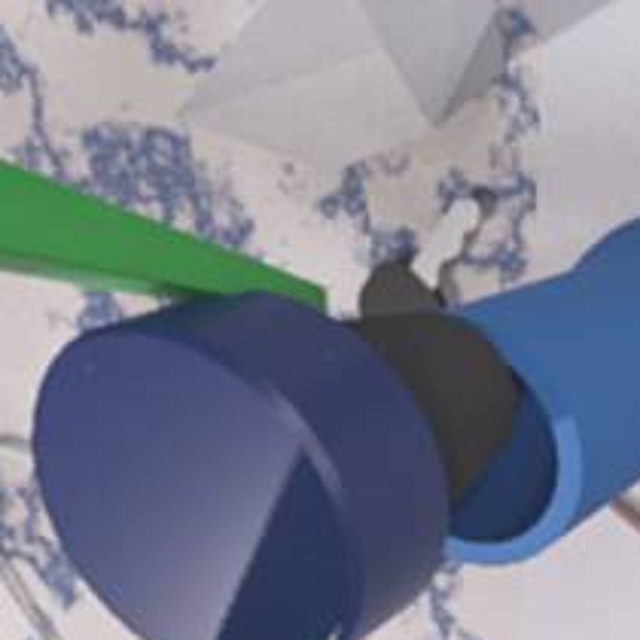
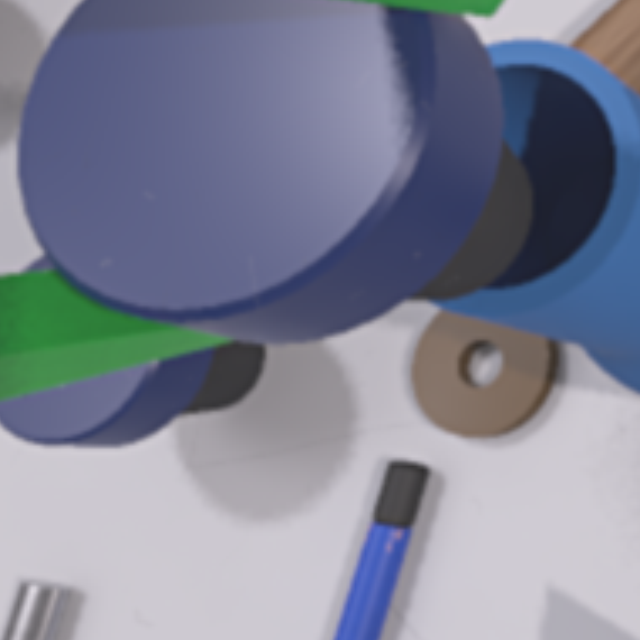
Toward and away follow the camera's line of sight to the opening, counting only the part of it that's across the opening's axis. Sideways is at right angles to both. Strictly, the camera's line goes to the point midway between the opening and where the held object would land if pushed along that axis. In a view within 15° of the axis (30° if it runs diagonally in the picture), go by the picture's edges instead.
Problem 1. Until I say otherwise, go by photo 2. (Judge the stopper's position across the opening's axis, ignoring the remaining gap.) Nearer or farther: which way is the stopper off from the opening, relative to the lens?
Farther
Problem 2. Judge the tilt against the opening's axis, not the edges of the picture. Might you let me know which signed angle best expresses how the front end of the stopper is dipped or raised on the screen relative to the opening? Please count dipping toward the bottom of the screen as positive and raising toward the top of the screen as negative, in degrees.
+2°
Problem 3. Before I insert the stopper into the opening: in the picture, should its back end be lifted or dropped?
Dropped
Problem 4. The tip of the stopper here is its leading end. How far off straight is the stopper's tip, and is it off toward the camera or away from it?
2°, away from the camera
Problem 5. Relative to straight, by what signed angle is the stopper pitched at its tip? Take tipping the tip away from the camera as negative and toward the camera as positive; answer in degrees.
-2°
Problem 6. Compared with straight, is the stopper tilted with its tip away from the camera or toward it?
It's tilted with its tip away from the camera.
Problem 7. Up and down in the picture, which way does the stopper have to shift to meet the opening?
Up
